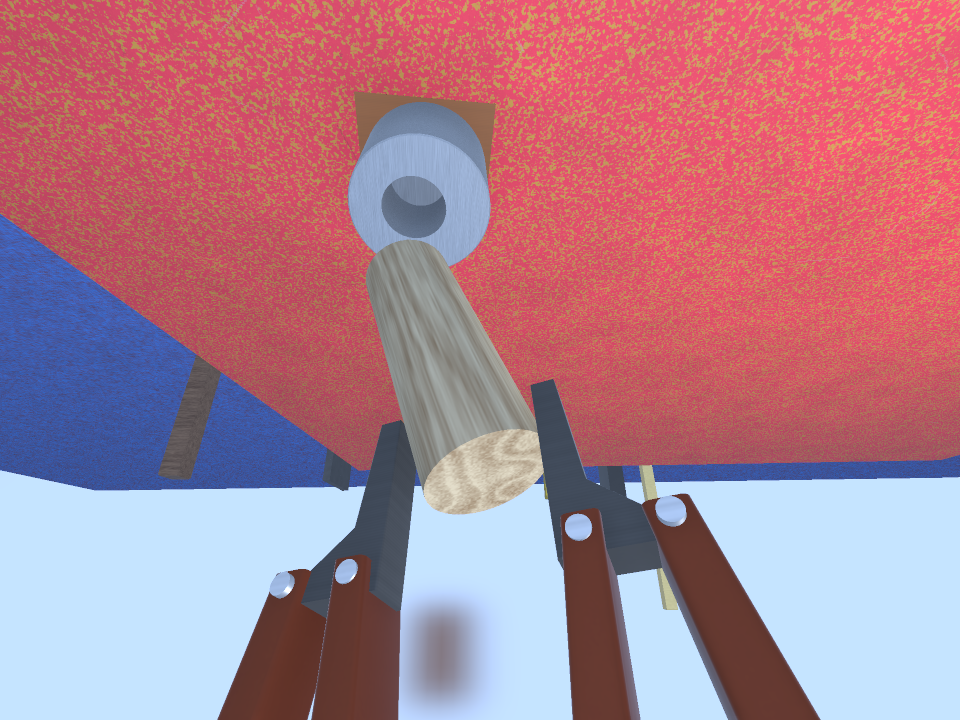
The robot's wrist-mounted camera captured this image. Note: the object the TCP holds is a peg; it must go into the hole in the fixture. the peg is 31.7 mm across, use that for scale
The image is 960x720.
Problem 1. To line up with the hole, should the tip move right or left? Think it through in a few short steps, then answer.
Tip at (407, 278), hole at (414, 208)
Gap along the axis ≈ 65.8 mm
Pushed straight in, it lands at (418, 204)
Its miss has a component of 4.1 px right
Scale that way ≈ 2.07 px/mm
Offset = 4.1 / 2.07 = 2.0 mm
Answer: Left
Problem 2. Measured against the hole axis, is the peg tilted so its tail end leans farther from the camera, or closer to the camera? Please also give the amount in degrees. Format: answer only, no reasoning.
6° closer
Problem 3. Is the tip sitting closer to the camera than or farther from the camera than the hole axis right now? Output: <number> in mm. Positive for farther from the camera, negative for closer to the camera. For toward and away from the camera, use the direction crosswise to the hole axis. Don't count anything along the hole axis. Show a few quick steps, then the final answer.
Tip at (407, 278), hole at (414, 208)
Gap along the axis ≈ 65.8 mm
Pushed straight in, it lands at (418, 204)
Its miss has a component of 5.0 px closer to the camera
Scale that way ≈ 1.93 px/mm
Offset = 5.0 / 1.93 = 2.6 mm
Answer: -2.6
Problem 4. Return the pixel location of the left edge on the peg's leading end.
(365, 276)
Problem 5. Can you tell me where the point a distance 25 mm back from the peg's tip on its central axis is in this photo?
(423, 315)
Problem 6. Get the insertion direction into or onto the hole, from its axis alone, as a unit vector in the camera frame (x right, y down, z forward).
[-0.03, -0.69, 0.72]
